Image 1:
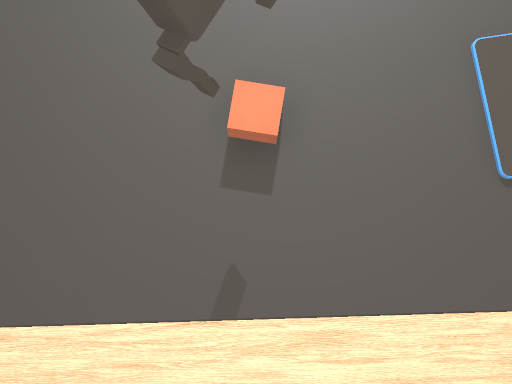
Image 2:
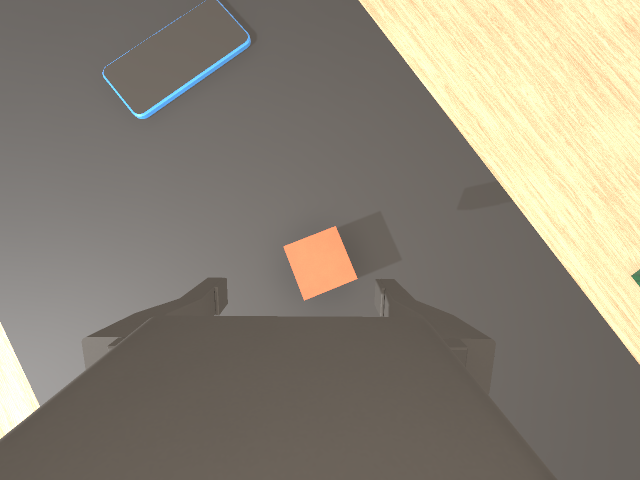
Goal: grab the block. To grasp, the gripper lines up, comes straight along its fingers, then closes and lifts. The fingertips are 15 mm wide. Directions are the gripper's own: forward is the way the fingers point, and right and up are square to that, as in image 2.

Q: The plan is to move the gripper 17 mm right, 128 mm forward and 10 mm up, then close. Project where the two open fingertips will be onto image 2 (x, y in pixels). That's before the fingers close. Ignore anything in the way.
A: (283, 233) and (366, 234)

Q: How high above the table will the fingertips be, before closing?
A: 28 mm

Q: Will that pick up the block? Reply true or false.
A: false
